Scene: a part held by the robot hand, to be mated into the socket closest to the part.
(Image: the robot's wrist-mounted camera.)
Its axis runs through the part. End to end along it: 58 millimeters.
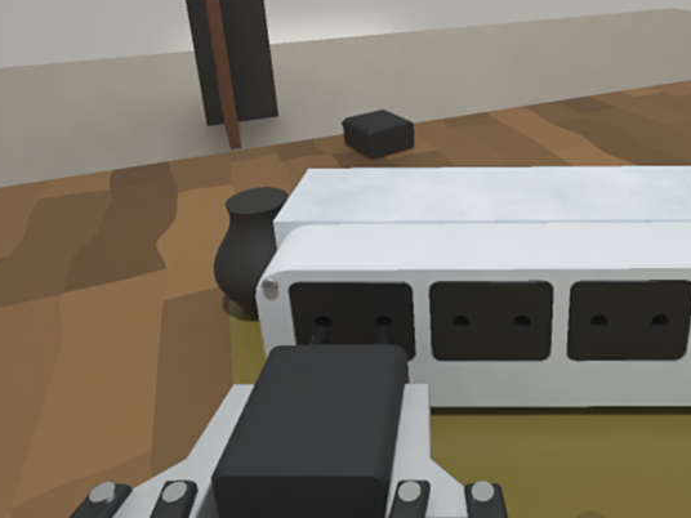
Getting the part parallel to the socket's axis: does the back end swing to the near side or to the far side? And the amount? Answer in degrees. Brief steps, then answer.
If it were straight, the part would be seen about 40° from end-on
It's seen about 40° from end-on
Its back end leans 40 - 40 = 0°
Final answer: 0°
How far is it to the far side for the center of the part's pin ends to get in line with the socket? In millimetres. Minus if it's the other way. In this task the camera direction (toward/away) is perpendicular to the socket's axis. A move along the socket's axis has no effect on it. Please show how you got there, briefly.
Tip at (353, 330), socket at (353, 323)
Gap along the axis ≈ 2.3 mm
Pushed straight in, it lands at (354, 325)
Its miss has a component of 2.0 px to the far side
Scale that way ≈ 2.64 px/mm
Offset = 2.0 / 2.64 = 0.8 mm
Final answer: -0.8
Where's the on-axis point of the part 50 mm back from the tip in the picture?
(310, 475)
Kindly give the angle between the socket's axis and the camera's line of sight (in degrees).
39°
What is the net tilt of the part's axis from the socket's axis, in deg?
1°
